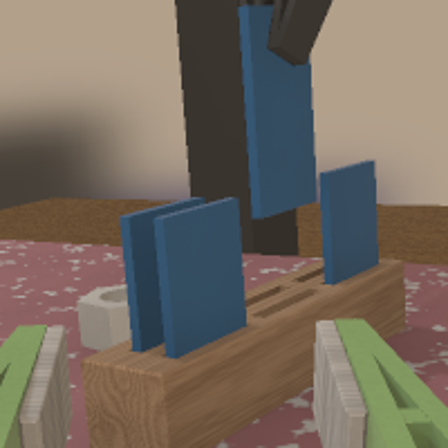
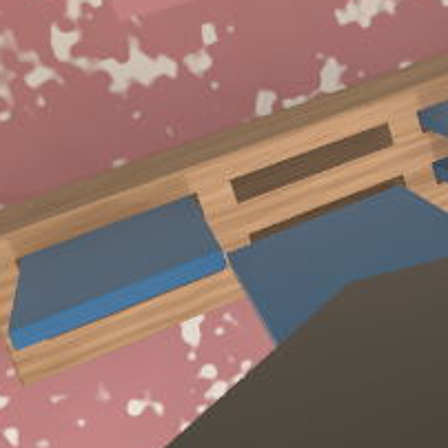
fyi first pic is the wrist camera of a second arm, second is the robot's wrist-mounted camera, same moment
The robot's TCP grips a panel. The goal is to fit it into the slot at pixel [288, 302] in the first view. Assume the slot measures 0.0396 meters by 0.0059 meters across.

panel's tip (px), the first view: [286, 209]
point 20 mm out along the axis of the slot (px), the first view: [285, 247]
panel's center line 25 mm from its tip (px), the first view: [282, 139]
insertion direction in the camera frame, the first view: [0.08, 0.97, 0.22]
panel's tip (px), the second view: [318, 226]
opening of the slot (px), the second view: [314, 161]
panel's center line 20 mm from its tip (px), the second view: [346, 253]
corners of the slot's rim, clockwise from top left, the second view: [229, 180], [387, 122], [394, 144], [237, 203]
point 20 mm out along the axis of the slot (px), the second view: [337, 178]
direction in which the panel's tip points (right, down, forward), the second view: [-0.37, -0.13, 0.92]
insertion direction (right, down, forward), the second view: [-0.37, -0.13, 0.92]
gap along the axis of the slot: 31.9 mm
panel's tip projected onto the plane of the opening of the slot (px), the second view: [284, 192]
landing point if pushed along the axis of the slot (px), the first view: [291, 295]
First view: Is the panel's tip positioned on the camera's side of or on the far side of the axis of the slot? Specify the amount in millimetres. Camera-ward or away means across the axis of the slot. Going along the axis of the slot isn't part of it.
9.9 mm to the far side
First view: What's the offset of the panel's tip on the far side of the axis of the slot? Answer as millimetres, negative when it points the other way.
9.9
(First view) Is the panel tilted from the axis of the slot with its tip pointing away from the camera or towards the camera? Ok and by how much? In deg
0°
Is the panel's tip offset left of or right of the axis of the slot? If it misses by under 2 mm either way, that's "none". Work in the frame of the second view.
left
